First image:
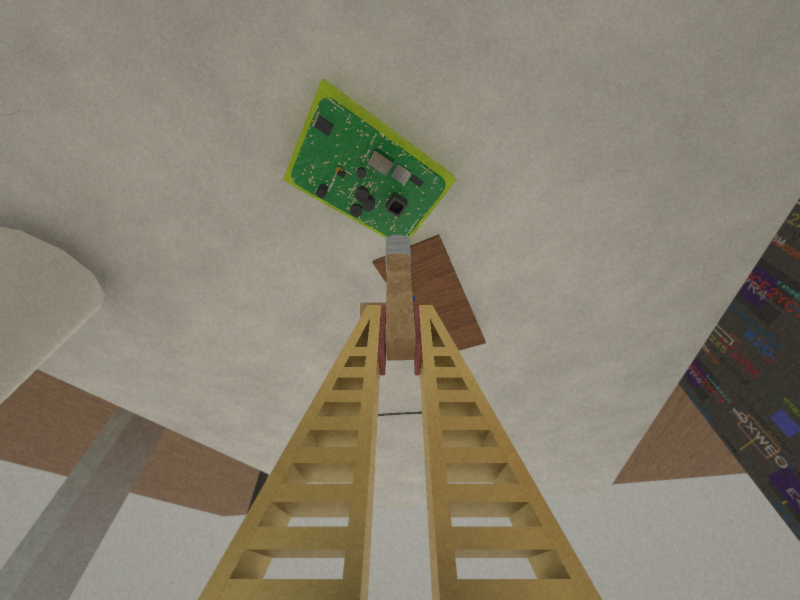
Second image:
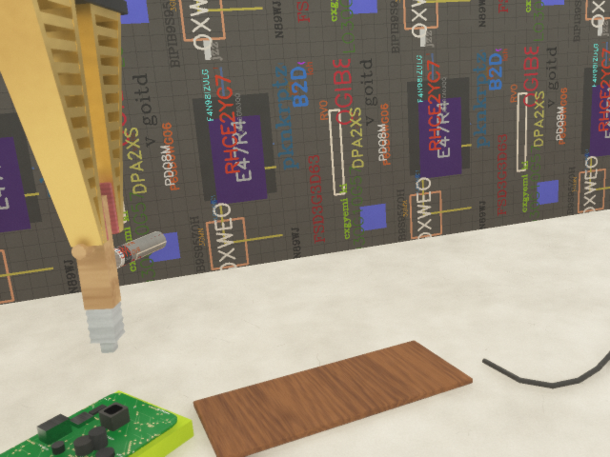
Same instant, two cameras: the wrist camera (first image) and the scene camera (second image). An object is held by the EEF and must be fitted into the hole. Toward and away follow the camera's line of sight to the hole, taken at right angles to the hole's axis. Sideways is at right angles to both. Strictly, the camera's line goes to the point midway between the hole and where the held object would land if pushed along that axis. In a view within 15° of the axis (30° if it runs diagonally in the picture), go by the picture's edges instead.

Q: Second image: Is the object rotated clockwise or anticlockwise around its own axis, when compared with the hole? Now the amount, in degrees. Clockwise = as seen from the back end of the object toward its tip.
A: 34° anticlockwise
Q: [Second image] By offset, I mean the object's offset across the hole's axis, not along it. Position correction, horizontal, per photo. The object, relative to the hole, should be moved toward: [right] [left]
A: Left
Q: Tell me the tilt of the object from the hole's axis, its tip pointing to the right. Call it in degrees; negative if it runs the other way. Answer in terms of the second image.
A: -1
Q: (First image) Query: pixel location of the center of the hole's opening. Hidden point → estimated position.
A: [396, 207]
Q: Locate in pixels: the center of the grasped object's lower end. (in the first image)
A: [397, 239]
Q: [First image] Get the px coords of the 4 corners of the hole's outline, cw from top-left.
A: [394, 199], [404, 206], [398, 215], [388, 209]
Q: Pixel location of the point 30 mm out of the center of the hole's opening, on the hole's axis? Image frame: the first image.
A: [396, 237]
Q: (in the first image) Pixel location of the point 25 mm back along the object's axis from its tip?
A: [398, 271]
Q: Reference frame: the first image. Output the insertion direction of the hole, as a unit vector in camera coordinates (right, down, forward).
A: [0.00, -0.70, 0.72]
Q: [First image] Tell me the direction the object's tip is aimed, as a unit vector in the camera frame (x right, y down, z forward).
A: [-0.02, -0.71, 0.71]
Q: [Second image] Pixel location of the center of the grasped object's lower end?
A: [109, 350]
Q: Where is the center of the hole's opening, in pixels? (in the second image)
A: [113, 409]
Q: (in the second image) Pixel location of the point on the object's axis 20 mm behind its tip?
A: [103, 305]
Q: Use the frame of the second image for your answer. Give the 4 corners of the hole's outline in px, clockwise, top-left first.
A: [102, 411], [115, 403], [124, 407], [111, 415]
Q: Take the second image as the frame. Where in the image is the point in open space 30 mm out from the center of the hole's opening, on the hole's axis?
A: [102, 346]
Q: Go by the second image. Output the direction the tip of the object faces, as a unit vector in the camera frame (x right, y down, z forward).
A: [0.06, 0.97, 0.22]
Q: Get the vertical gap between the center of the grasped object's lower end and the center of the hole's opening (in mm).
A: 27.7
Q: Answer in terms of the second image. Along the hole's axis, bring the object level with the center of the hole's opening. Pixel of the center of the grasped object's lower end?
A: [119, 408]
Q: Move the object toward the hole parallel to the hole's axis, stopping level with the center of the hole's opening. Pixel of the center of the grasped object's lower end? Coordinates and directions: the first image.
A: [397, 212]
